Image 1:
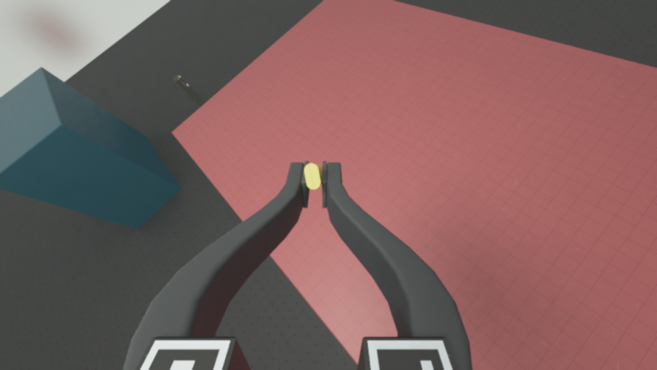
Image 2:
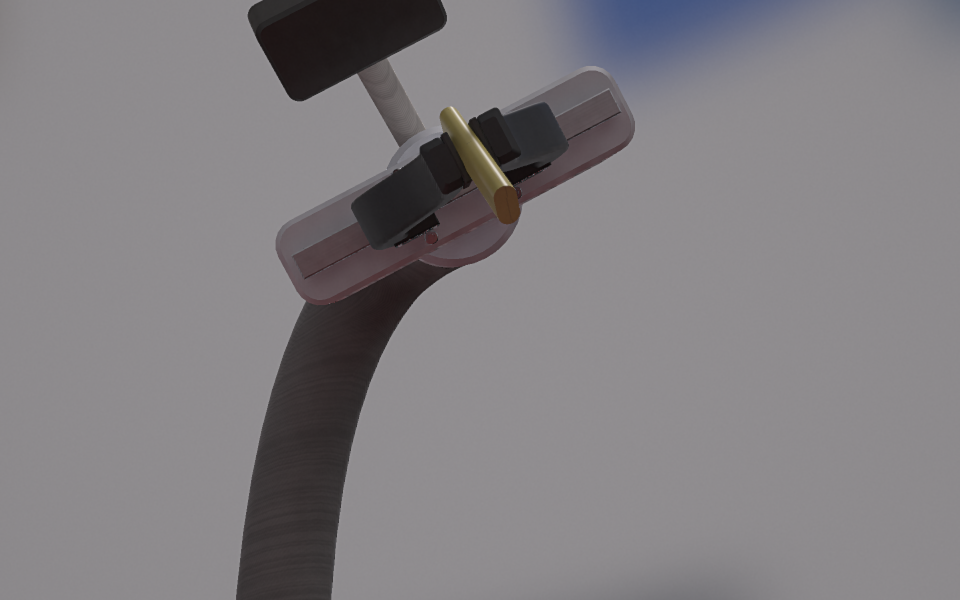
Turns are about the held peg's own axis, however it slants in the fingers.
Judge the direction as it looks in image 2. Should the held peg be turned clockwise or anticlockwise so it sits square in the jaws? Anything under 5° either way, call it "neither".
Anticlockwise
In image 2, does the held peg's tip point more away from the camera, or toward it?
Toward
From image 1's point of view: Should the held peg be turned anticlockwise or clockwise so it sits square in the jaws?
Clockwise
